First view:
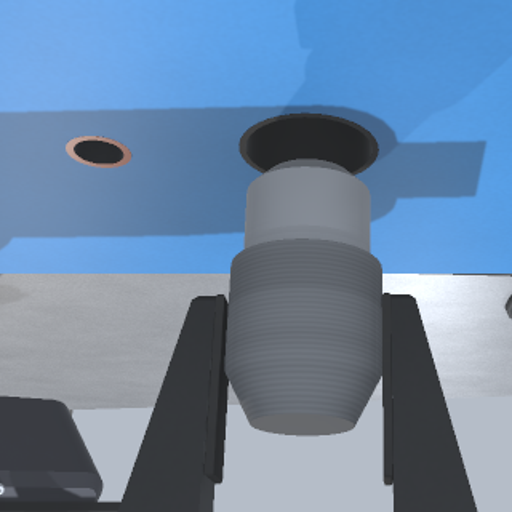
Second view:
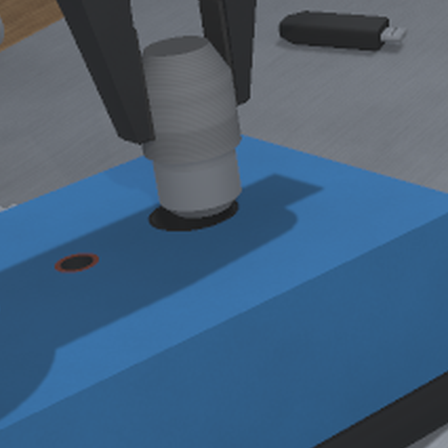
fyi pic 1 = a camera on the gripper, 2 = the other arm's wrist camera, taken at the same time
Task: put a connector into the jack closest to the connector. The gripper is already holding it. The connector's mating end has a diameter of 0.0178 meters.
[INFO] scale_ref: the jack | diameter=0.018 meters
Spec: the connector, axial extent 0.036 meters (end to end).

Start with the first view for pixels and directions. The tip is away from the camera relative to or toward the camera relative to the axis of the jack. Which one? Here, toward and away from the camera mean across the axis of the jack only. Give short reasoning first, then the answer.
The first view: tip at (308,179), jack at (308,150)
The second view: tip at (202,206), jack at (193,212)
Let g be the gap along the axis, d the offset away from the first view's camera, and s the offset to the right in the first view
s ≈ 0.1 mm
In the first view it looks 4.2 mm out along the axis: 0.87 g + 0.49 d = 4.2
In the second view it looks 1.1 mm out along the axis: 0.93 g - 0.32 d + 0.18 s = 1.1
Solving: g = 2.6 mm, d = 4.0 mm
Final answer: away
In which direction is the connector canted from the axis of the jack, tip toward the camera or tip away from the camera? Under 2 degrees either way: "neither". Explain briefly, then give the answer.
If it were straight, the connector would be seen about 62° from end-on
It's seen about 62° from end-on
Its back end leans 62 - 62 = 0°
Final answer: neither
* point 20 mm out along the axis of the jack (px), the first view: (305,281)
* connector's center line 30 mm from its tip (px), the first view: (303,381)
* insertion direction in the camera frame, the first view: [0.02, -0.92, 0.39]
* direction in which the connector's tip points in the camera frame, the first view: [0.02, -0.92, 0.39]
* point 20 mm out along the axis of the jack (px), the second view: (179,126)
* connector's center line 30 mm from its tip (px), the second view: (180,73)
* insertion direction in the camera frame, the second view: [0.14, 0.92, 0.36]
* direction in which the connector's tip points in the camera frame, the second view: [0.14, 0.92, 0.36]
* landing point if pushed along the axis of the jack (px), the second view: (204,217)
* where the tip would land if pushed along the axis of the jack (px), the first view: (309,164)
